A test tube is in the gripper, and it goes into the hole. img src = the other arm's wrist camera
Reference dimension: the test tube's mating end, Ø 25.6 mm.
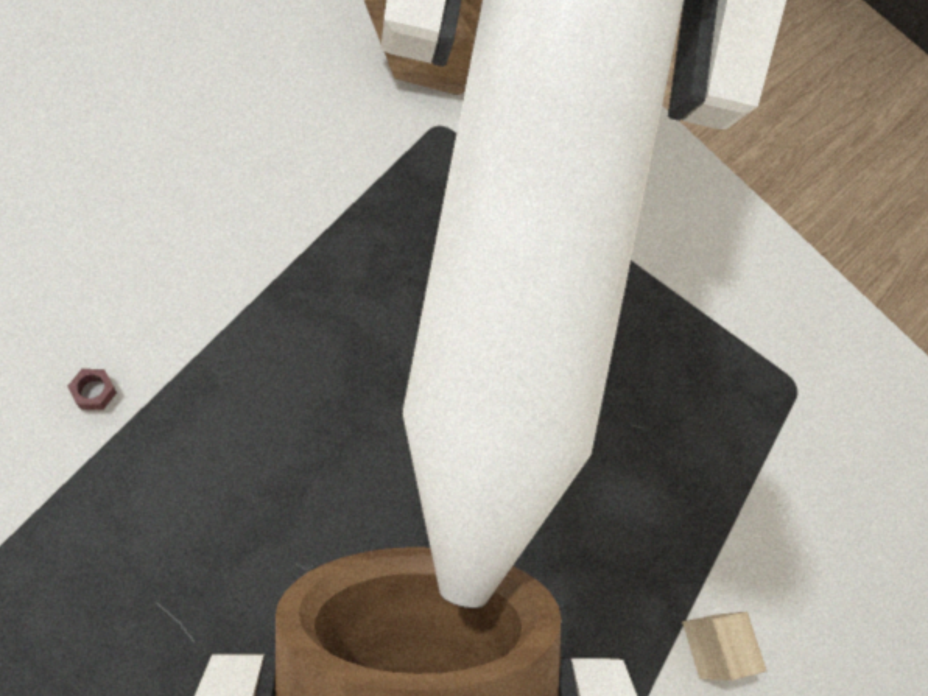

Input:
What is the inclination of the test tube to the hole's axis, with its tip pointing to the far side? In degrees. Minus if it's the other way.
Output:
-4
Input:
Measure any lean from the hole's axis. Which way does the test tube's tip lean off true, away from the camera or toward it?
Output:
Toward
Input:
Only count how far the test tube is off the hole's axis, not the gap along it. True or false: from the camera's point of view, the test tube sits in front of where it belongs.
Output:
False
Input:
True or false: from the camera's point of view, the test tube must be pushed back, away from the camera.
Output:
False
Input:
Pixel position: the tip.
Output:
[462, 596]
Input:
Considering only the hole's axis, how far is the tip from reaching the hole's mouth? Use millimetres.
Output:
0.8 mm
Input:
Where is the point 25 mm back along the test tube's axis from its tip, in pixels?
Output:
[498, 416]
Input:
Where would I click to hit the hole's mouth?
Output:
[418, 605]
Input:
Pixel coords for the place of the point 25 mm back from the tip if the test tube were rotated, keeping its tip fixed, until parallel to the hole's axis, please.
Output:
[466, 415]
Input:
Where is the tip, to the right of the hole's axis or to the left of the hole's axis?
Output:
right
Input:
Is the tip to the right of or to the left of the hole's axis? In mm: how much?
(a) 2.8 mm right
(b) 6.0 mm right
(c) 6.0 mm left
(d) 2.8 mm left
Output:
b
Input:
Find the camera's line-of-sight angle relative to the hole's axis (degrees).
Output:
63
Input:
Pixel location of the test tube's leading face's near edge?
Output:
[463, 606]
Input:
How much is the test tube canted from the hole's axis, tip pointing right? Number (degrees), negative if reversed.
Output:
-10
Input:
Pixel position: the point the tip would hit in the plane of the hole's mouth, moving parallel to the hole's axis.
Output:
[462, 601]
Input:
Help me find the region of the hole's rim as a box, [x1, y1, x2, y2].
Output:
[314, 561, 521, 663]
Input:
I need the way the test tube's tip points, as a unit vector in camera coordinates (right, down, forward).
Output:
[-0.19, 0.98, 0.03]
